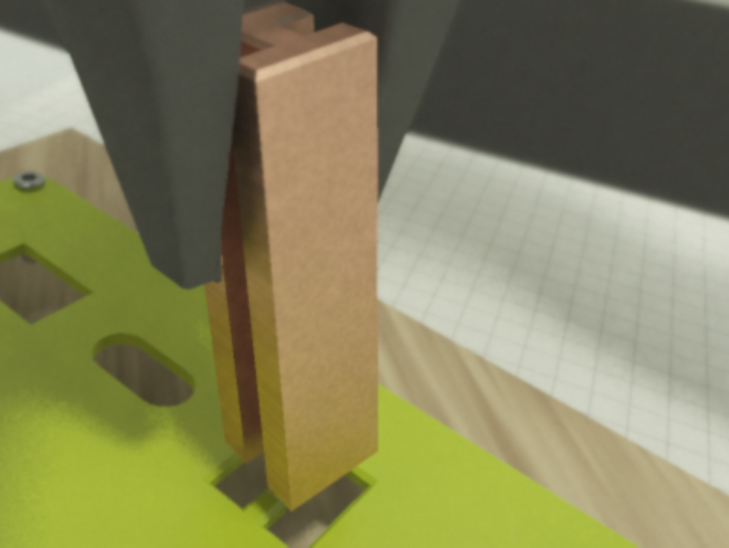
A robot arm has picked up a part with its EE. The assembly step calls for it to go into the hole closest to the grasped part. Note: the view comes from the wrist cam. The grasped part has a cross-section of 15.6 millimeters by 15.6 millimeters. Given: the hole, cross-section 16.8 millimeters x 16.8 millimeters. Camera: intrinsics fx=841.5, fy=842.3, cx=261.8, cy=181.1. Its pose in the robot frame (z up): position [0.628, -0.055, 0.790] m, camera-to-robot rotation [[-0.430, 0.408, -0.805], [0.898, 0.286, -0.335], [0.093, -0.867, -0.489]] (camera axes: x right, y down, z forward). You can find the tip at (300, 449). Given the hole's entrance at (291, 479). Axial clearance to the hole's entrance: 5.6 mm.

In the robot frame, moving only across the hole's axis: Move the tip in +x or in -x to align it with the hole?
+x
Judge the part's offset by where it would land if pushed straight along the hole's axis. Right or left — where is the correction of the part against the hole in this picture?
Left
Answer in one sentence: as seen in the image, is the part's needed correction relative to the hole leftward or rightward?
Its needed correction is leftward.
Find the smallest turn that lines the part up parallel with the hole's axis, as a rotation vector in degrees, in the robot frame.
[-8, -5, 0]
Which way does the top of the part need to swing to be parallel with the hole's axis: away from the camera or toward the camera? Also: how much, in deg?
away, 2°
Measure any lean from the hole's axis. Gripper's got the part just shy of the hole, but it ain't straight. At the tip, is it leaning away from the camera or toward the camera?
Away
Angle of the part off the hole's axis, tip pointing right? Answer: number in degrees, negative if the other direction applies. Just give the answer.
+9
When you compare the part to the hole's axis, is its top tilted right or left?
left
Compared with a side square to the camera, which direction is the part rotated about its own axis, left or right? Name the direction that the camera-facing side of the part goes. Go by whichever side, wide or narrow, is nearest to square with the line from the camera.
right
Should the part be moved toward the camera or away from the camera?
toward the camera
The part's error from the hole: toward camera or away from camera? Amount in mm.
Away from camera, 0.7 mm.
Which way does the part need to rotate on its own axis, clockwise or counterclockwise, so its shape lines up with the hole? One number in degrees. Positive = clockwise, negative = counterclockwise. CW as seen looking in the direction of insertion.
-12
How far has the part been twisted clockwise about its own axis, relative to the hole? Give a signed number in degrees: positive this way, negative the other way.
+12
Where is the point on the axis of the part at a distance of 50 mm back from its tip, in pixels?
(279, 140)
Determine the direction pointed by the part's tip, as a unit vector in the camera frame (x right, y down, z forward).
[0.07, 0.86, 0.50]
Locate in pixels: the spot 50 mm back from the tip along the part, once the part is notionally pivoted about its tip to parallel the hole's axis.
(351, 138)
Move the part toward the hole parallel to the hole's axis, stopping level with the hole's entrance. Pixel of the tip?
(296, 477)
